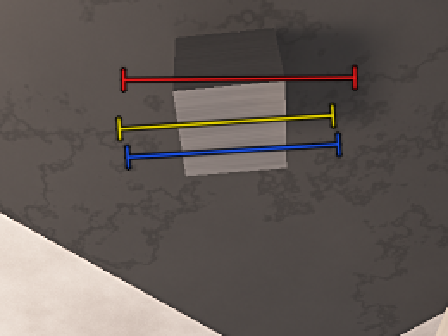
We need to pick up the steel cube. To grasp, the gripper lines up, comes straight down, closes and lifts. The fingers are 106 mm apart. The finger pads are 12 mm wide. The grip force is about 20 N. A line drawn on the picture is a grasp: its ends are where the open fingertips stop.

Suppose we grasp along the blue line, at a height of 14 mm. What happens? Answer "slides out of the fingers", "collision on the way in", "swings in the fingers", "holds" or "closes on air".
closes on air
